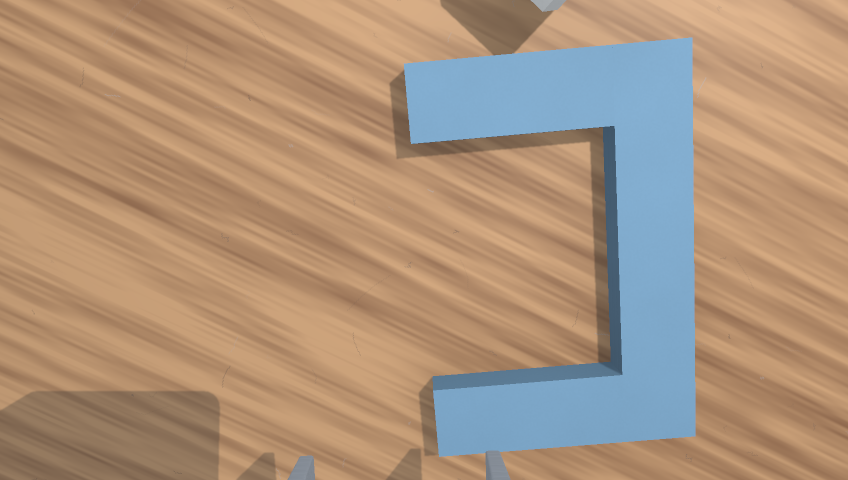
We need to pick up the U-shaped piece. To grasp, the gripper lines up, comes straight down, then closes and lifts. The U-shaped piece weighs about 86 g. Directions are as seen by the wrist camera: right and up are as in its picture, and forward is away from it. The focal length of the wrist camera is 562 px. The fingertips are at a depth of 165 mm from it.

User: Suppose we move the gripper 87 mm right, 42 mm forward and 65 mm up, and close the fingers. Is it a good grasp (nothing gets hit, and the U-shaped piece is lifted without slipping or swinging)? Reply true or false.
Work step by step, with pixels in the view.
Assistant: Open fingertips: (572, 256) and (708, 251)
Their height above the table: 4 mm
Way in: clear.
The fingers overlap it by 9 mm from their tips.
Width at the pads: 26 mm
Once gripped, the pads press on it head-on.
Weight: about 86 g
Center of mass: (583, 254), 24 mm horizontally from the middle of where it's gripped
The pads can hold that.
Answer: true

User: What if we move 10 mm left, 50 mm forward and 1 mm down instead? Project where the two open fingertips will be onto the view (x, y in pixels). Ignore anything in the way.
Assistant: (314, 427) and (445, 424)
